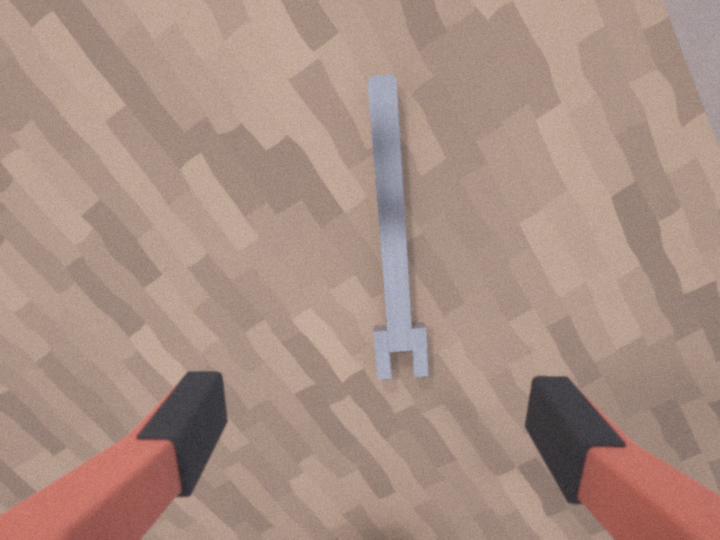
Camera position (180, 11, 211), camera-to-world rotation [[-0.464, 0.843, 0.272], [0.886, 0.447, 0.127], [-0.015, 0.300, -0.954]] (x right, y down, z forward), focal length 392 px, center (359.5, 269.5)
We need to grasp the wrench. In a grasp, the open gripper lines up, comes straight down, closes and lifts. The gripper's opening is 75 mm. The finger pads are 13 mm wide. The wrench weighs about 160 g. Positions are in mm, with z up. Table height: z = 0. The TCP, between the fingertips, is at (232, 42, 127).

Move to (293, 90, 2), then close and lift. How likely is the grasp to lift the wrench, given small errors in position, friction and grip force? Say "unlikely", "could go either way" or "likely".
could go either way
